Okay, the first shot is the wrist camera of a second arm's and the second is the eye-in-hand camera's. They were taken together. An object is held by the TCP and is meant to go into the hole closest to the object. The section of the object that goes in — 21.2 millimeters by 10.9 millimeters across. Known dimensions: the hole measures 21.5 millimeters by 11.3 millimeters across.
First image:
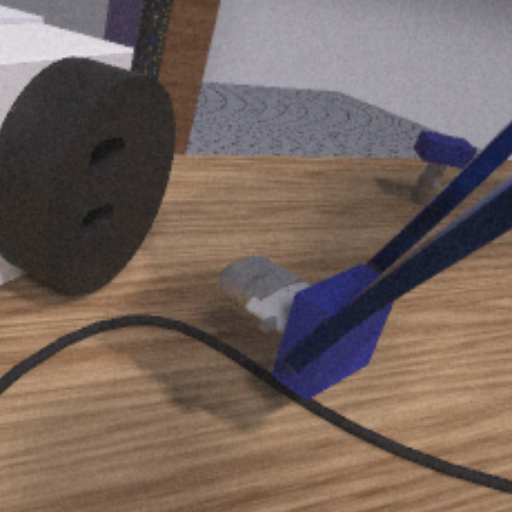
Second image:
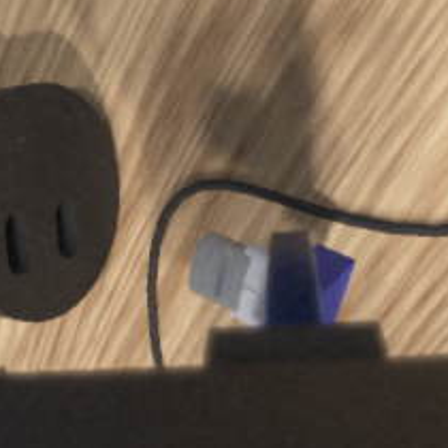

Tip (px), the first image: [239, 273]
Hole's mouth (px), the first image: [96, 221]
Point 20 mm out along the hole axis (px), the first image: [142, 240]
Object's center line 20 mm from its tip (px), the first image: [288, 303]
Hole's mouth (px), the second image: [67, 228]
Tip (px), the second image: [200, 261]
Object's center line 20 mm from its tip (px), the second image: [256, 287]
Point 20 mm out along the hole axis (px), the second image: [110, 231]
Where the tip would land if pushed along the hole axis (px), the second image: [57, 248]
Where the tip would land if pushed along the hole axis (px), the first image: [89, 210]
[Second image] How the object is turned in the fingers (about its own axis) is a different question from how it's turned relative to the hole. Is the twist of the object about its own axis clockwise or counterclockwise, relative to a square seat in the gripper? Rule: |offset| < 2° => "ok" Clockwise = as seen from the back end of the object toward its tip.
ok
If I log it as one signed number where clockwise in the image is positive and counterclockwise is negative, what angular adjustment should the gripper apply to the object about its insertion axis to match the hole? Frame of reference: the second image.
6°
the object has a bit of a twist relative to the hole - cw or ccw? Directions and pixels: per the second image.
ccw
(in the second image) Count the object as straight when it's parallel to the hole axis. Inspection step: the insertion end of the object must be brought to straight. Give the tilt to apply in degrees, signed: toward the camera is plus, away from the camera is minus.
-4°
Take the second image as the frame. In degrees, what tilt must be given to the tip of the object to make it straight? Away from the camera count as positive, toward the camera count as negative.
+4°
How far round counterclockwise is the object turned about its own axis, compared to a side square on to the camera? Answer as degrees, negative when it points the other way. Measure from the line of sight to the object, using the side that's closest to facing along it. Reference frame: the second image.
31
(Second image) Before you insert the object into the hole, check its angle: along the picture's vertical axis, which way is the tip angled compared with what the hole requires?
Up
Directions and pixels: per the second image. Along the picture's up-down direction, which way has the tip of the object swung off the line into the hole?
Upward
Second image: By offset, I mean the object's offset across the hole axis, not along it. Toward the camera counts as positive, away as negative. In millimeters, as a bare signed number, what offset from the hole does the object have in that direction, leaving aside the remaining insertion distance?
4.2
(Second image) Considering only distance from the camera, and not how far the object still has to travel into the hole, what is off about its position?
It is too close to the camera
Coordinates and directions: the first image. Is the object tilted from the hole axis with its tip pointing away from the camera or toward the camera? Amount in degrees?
17° away
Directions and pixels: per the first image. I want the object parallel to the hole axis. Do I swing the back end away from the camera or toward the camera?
Away
